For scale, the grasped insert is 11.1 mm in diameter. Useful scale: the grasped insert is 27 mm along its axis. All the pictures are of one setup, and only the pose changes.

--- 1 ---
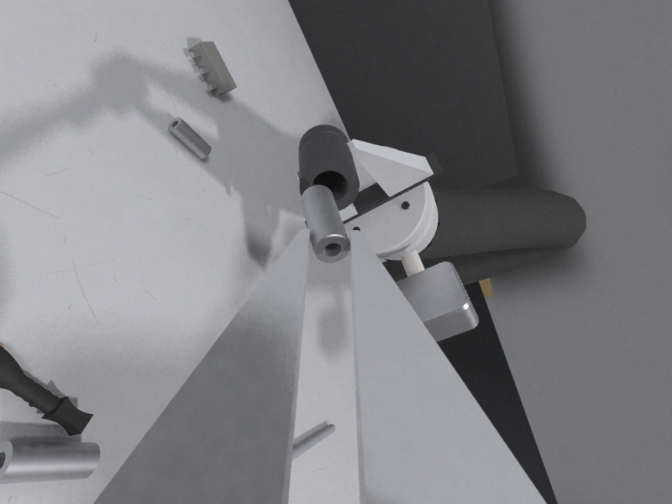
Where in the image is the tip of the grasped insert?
(317,198)

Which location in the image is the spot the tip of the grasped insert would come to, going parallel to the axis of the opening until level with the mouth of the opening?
(316,188)

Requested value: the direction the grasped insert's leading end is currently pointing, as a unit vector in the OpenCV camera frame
[-0.21, -0.67, 0.71]

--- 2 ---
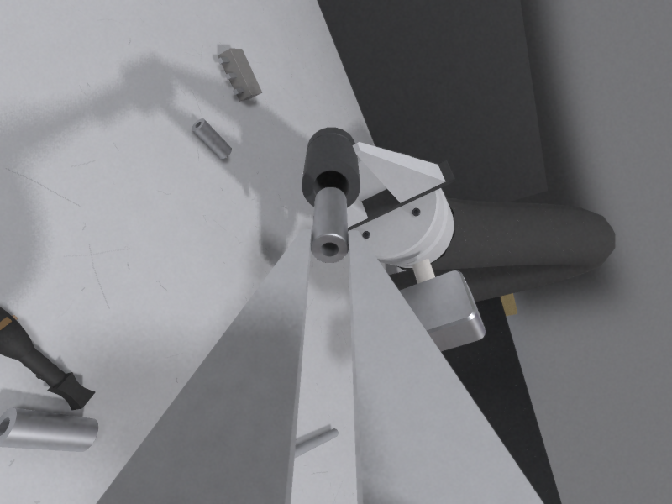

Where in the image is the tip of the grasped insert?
(330,201)

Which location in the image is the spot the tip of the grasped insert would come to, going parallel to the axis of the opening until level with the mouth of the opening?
(331,187)

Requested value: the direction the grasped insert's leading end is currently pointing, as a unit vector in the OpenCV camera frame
[0.00, -0.64, 0.77]

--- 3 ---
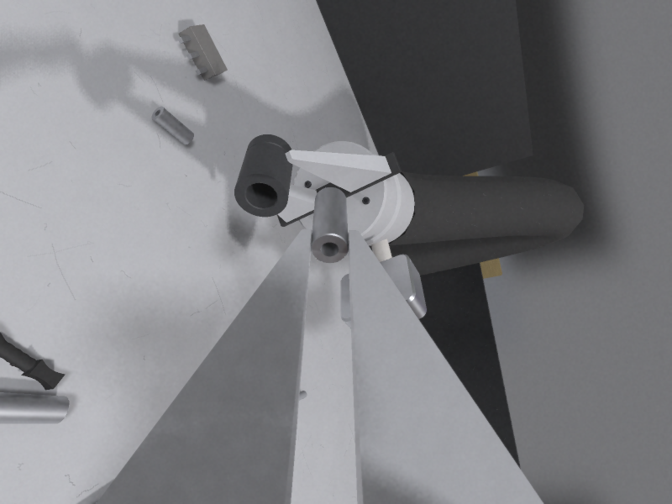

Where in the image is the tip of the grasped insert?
(330,201)

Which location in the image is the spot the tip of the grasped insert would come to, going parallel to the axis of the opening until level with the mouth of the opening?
(330,170)

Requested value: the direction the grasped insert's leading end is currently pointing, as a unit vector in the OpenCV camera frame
[0.00, -0.64, 0.77]
